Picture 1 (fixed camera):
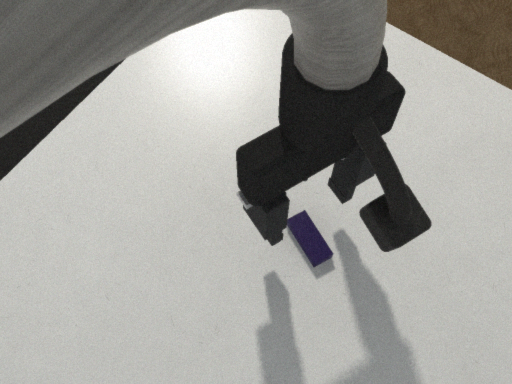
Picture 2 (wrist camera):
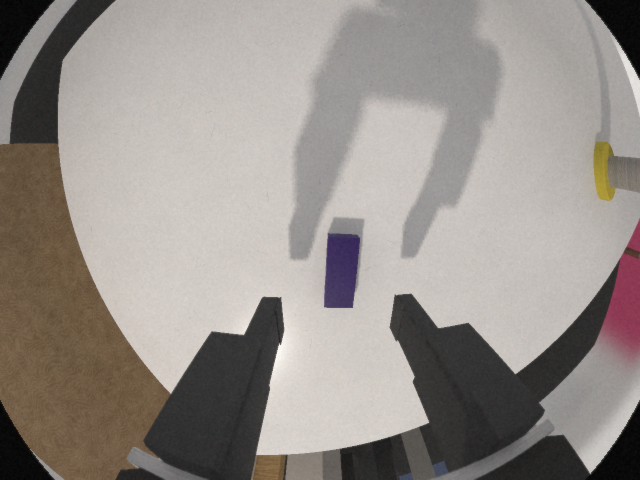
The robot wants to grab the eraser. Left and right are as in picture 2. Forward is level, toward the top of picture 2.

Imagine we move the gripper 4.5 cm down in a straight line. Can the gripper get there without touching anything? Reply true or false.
false
